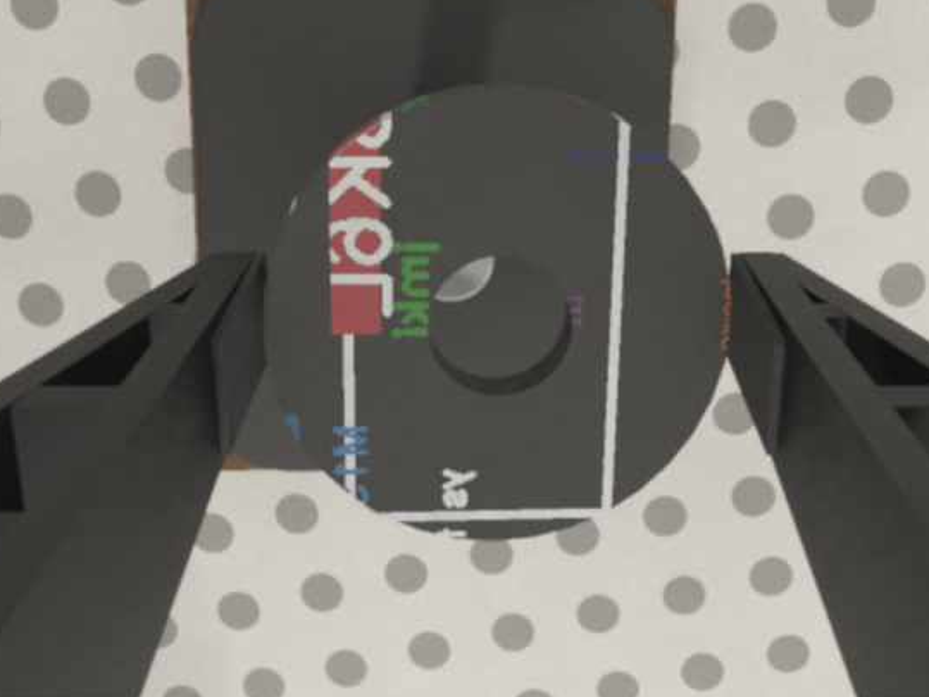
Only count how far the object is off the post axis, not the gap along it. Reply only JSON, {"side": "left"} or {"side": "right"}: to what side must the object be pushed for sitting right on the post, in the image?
{"side": "left"}
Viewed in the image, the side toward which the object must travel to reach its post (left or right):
Left
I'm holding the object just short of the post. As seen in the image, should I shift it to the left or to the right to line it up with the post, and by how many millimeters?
To the left, 2.7 mm
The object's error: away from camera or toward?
Away from the camera.
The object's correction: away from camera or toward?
Toward the camera.
